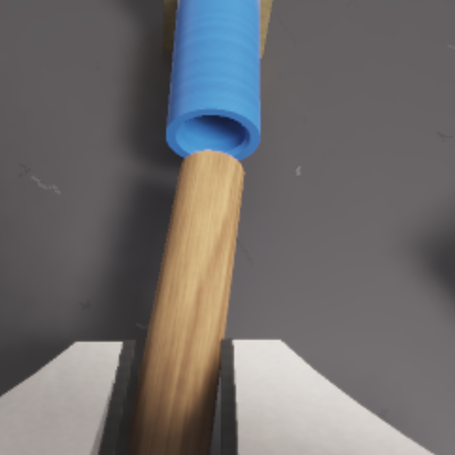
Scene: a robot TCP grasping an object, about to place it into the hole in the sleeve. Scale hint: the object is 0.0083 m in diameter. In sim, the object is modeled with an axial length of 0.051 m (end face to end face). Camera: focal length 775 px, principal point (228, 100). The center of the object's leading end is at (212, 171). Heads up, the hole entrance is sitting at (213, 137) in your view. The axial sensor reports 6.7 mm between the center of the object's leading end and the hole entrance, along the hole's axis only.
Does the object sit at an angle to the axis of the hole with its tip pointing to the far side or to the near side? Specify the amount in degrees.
Far side, 6°

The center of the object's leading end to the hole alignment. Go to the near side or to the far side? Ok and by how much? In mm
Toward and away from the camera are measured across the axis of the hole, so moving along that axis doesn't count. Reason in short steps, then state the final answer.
Tip at (212, 171), hole at (213, 137)
Gap along the axis ≈ 6.7 mm
Pushed straight in, it lands at (214, 130)
Its miss has a component of 7.6 px to the near side
Scale that way ≈ 4.33 px/mm
Offset = 7.6 / 4.33 = 1.8 mm
Final answer: Far side, 1.8 mm

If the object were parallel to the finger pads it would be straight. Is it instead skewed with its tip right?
Yes

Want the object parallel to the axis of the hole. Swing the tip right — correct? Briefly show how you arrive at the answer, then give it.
Tip at (212, 171)
30 mm back along its center line: (176, 395)
If it were straight, that would be at (202, 408)
The difference has a component of 26.3 px left
At about 9.56 px/mm, that's 26.3 / 9.56 = 2.8 mm
Its tail end leans asin(2.8 / 30) = 5° that way, so its tip points right
Final answer: No
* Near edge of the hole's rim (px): (213, 118)
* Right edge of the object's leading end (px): (244, 175)
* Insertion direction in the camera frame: [0.02, -0.78, 0.63]
